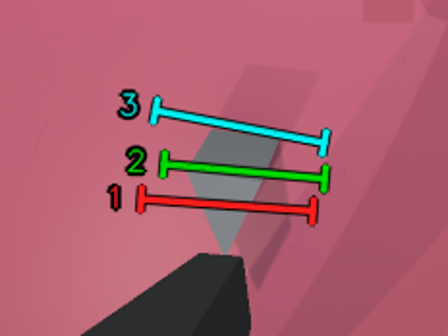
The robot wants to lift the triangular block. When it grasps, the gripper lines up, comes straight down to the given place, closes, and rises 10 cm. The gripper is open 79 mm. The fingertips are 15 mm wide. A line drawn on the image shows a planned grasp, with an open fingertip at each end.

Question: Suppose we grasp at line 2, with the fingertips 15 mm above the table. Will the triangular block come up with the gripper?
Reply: Yes.
